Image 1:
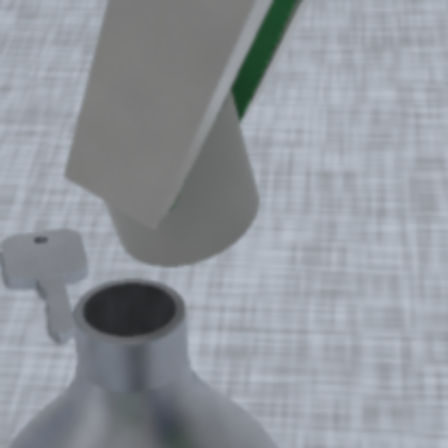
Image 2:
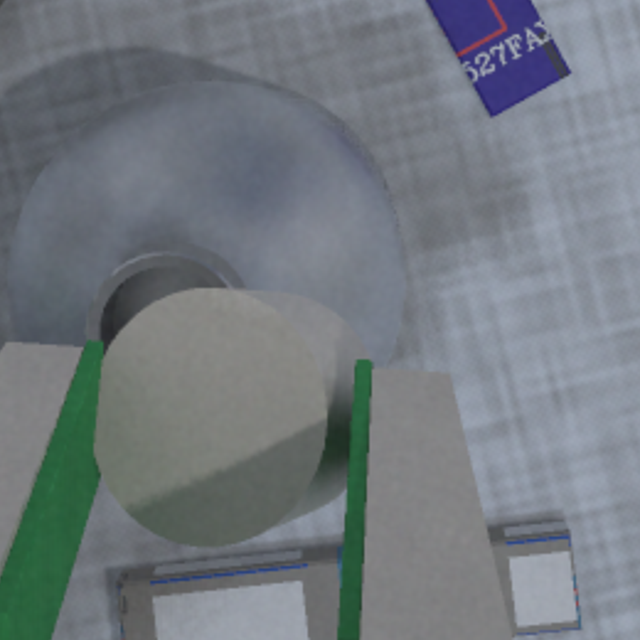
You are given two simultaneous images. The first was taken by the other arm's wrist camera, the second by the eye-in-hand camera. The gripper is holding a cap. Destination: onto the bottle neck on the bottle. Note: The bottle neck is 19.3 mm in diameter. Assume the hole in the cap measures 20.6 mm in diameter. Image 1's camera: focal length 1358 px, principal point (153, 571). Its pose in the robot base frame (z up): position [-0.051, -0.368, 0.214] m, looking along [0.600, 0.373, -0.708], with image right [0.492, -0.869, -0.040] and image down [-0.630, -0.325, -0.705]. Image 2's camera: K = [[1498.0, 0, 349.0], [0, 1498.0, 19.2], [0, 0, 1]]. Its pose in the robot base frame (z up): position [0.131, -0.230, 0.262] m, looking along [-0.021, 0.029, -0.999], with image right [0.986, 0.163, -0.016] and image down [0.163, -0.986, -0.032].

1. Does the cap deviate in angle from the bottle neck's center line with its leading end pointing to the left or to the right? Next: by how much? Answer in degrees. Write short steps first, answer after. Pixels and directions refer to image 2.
Leading end at (274, 403)
20 mm back along its center line: (214, 414)
If it were straight, that would be at (260, 449)
The difference has a component of 47.4 px to the left
At about 10.12 px/mm, that's 47.4 / 10.12 = 4.7 mm
Its back end leans asin(4.7 / 20) = 14° that way, so its leading end points to the right
So: 14 deg right

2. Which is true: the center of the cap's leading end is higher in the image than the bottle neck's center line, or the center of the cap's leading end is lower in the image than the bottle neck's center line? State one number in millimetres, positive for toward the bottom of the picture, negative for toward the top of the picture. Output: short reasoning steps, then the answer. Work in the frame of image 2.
Leading end at (274, 403), bottle neck at (165, 332)
Gap along the axis ≈ 10.8 mm
Pushed straight on, it lands at (280, 383)
Its miss has a component of 50.2 px toward the bottom of the picture
Scale that way ≈ 8.46 px/mm
Offset = 50.2 / 8.46 = 5.9 mm
So: 5.9

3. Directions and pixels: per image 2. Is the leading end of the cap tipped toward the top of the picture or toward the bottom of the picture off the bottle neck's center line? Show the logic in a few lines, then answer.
Leading end at (274, 403)
20 mm back along its center line: (214, 414)
If it were straight, that would be at (260, 449)
The difference has a component of 33.2 px toward the top of the picture
At about 10.22 px/mm, that's 33.2 / 10.22 = 3.2 mm
Its back end leans asin(3.2 / 20) = 9° that way, so its leading end points toward the bottom of the picture
So: down
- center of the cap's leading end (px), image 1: (188, 215)
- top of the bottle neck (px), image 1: (129, 309)
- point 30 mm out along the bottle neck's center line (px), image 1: (119, 142)
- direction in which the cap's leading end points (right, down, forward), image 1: [0.27, 0.55, 0.79]
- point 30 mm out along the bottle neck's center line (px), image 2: (123, 386)
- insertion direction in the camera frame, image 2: [0.02, 0.03, 1.00]
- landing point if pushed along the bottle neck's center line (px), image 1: (189, 271)

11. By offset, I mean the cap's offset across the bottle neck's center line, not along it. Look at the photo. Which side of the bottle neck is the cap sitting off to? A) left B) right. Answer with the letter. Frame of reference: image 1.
B

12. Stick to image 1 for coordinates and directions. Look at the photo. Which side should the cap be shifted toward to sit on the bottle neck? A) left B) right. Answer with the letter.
A
